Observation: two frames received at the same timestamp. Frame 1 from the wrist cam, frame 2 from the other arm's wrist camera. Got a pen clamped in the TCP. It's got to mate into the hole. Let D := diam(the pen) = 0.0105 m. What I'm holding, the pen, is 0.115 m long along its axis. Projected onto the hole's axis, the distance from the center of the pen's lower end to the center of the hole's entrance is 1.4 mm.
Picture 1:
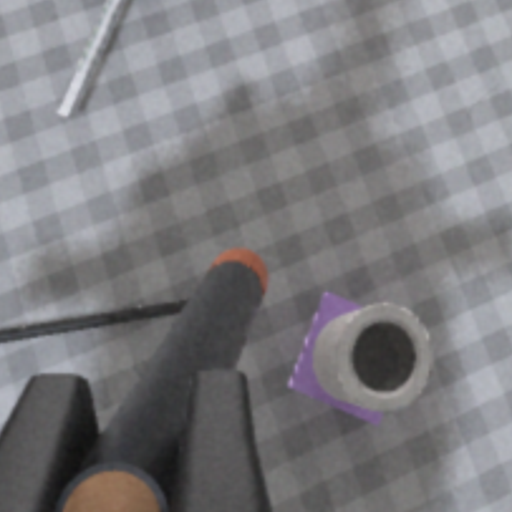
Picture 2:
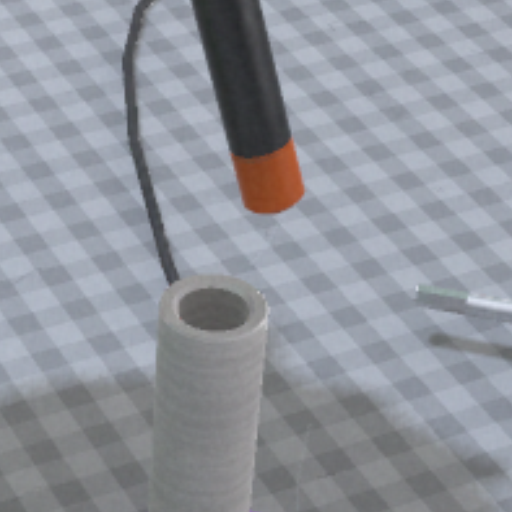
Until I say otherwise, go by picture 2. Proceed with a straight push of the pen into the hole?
No. Swing the pen's tail end 17° right and 5° to the near side, pivoting on its leading end. Shift the pen 8 mm left and 28 mm to the near side. Then guide it straight in.
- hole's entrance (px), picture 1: (384, 356)
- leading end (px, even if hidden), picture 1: (239, 278)
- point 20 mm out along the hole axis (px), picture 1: (401, 356)
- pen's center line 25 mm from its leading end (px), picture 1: (219, 315)
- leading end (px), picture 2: (275, 201)
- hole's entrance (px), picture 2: (213, 305)
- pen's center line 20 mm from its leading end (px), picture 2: (248, 95)
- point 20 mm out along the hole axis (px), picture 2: (221, 201)
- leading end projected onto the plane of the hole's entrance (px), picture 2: (274, 208)
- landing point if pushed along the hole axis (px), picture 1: (238, 278)
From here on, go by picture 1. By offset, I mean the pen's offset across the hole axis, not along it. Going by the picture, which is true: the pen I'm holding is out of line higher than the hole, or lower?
higher
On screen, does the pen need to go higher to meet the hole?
No
